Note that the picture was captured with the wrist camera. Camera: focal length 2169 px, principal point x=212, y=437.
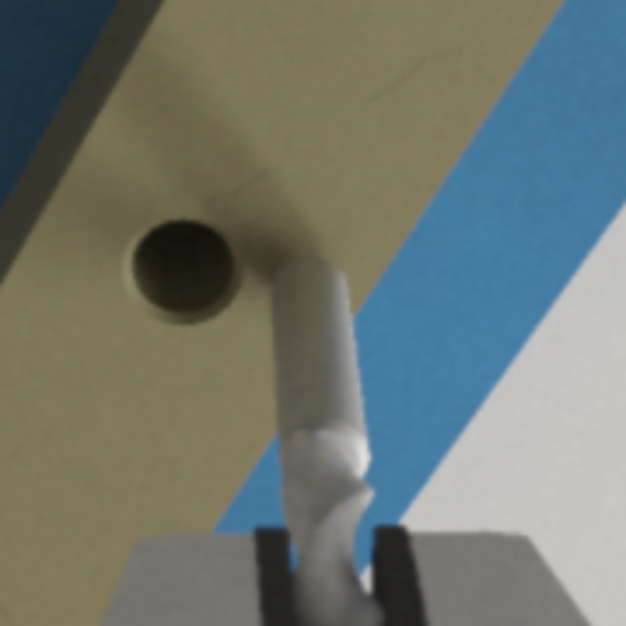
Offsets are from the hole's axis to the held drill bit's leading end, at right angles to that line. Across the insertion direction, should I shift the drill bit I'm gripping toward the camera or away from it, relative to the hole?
I should shift it toward the camera.
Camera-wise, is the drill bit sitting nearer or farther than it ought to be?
farther
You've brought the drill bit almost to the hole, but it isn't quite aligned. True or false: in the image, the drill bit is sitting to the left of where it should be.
False
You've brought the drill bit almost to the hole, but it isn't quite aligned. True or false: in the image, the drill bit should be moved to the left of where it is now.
True
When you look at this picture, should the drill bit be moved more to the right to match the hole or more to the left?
left
